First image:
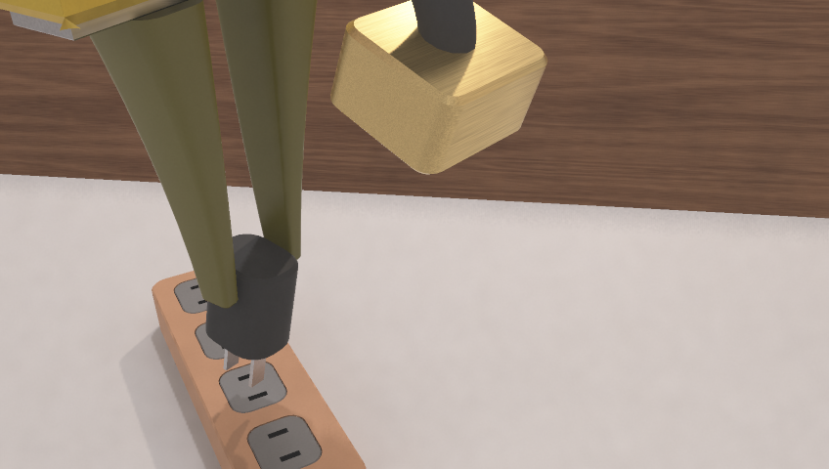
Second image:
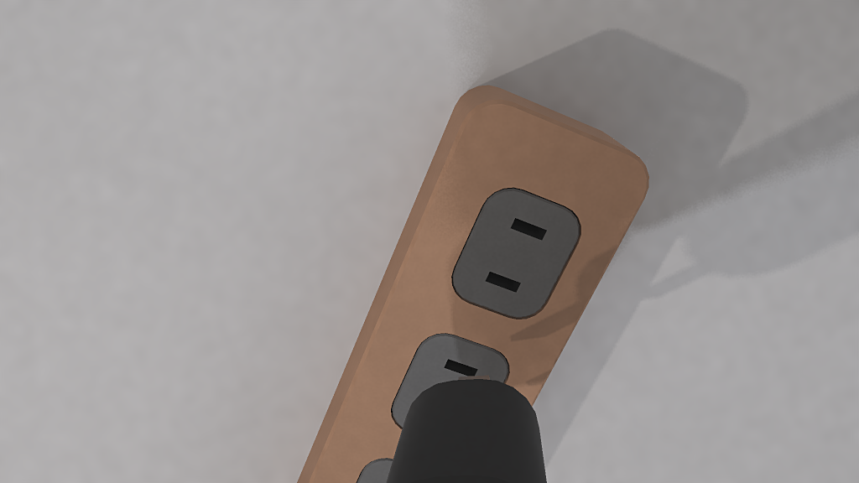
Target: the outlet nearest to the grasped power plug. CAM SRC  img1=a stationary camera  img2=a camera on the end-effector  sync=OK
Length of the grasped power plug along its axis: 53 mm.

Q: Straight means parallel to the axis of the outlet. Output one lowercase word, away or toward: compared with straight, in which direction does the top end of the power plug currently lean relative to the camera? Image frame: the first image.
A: toward
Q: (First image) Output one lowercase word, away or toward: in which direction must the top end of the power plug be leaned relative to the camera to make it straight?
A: away
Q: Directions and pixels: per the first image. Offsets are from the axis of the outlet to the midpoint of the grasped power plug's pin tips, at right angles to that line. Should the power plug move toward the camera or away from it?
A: away
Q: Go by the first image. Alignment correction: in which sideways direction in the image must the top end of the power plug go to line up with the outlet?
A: Left
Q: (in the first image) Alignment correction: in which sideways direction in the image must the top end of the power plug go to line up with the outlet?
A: Left
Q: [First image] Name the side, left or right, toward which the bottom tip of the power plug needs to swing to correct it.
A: right
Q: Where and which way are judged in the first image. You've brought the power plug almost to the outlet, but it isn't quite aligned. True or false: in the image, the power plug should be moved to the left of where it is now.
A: False
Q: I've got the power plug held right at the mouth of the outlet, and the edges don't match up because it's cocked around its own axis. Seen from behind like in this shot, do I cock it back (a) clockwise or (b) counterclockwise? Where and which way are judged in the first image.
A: a
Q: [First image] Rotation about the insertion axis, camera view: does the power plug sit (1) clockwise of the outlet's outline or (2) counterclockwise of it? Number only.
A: 2
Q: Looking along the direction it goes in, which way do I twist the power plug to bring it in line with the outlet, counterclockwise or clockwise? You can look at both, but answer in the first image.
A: Twist it 28° clockwise.
